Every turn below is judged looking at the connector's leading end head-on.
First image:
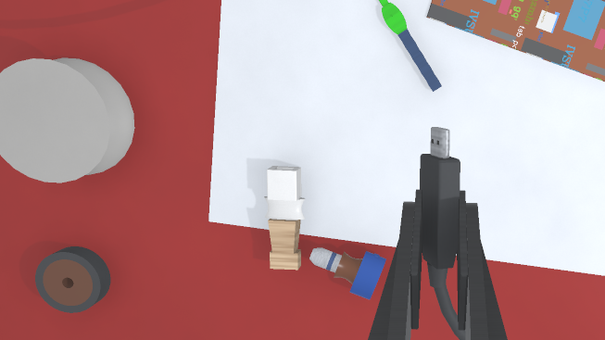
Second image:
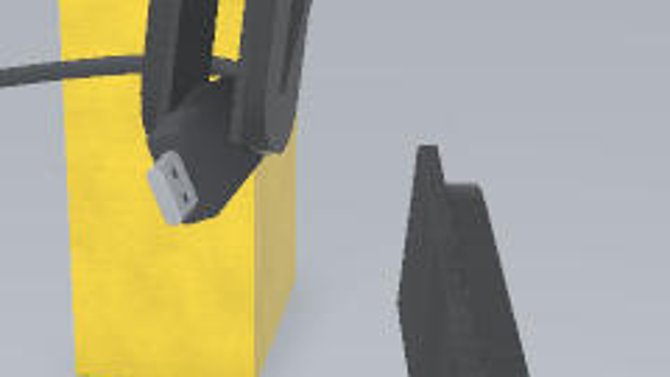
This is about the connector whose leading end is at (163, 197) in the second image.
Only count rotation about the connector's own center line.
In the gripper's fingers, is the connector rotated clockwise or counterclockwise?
Counterclockwise
